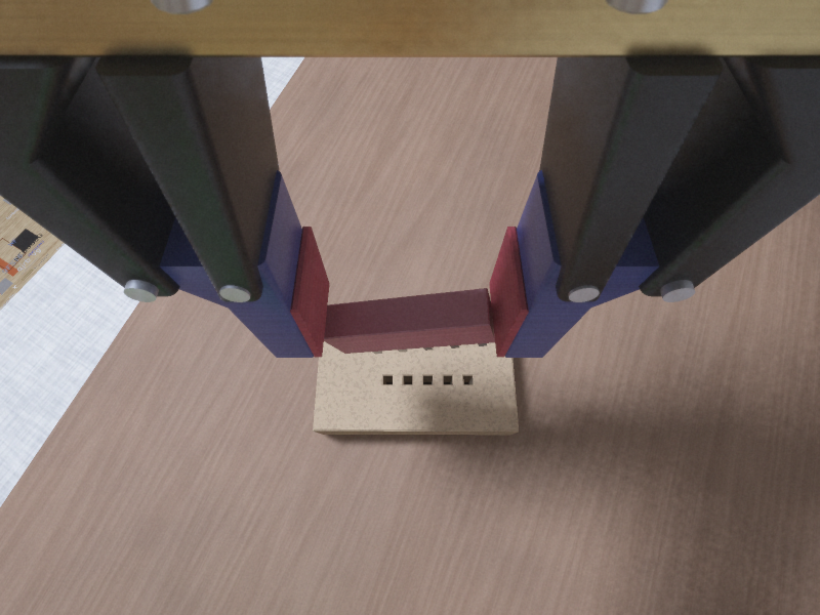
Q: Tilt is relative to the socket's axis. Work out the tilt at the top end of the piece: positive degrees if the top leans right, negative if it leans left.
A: -13°

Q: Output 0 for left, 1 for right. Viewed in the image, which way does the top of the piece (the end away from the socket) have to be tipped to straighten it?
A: 1

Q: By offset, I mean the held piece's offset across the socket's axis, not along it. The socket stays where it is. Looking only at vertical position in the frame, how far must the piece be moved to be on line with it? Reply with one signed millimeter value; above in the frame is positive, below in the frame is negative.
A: -1.5 mm
